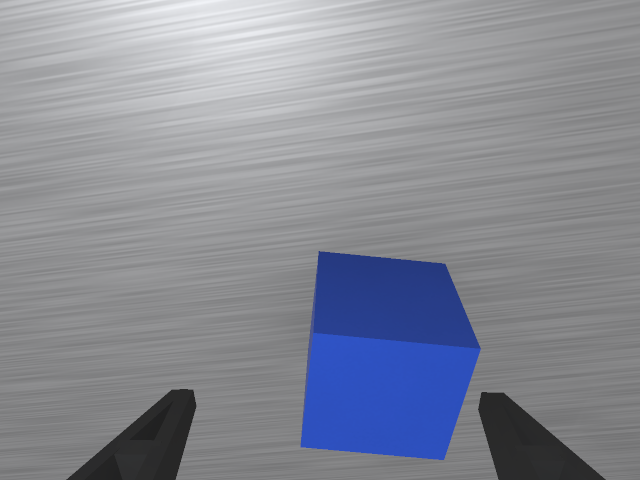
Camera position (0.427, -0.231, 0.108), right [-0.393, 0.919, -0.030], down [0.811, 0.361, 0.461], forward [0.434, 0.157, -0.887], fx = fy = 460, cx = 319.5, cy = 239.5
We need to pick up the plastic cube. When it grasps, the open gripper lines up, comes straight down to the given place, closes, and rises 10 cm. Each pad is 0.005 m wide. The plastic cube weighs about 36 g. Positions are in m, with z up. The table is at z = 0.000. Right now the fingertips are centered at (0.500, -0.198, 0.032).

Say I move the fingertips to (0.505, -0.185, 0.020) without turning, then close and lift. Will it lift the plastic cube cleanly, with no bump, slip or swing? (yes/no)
yes

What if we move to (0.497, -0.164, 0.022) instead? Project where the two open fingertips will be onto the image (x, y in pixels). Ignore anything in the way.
(338, 401) and (591, 404)

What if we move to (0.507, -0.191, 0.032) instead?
(215, 426) and (489, 429)

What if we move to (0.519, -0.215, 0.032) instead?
(104, 428) and (372, 431)
